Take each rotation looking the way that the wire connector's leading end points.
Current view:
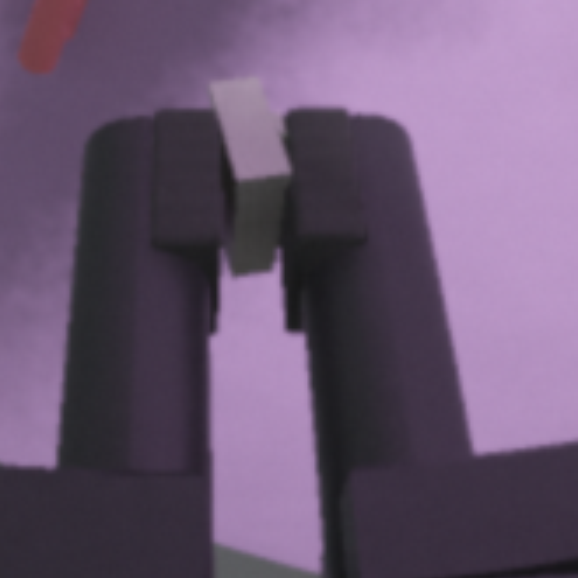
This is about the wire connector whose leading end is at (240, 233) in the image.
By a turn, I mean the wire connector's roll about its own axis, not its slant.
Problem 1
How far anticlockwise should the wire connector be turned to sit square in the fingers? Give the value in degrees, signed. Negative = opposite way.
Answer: -10
